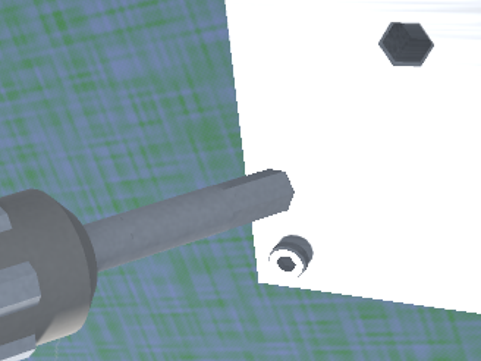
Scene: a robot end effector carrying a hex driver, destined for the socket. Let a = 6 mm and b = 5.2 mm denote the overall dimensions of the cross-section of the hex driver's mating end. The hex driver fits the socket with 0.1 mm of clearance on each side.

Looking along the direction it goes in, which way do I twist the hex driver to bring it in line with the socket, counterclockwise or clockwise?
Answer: Twist it 9° clockwise.
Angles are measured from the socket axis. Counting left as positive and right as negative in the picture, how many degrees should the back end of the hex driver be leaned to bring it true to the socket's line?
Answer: -29°
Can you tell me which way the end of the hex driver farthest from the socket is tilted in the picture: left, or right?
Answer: Left
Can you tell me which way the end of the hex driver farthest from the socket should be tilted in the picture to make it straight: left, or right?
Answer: Right
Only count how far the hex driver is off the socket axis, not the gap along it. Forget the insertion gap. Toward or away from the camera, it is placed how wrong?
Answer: Too far away from the camera
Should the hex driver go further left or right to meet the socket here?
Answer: right
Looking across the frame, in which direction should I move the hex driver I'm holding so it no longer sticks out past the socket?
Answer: To the right.
